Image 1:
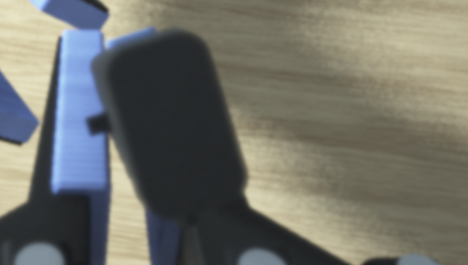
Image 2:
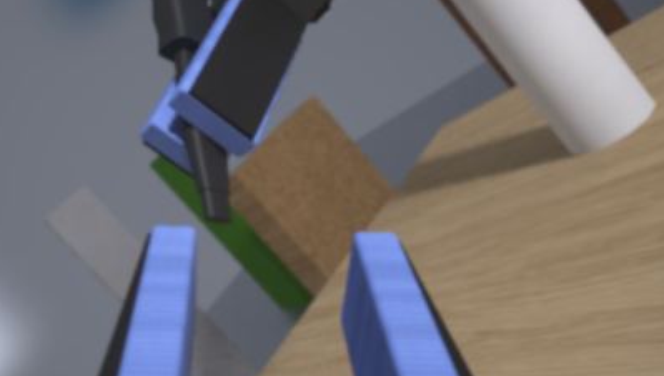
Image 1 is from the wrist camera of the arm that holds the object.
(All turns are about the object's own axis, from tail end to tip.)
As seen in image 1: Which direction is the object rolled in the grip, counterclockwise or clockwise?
Counterclockwise
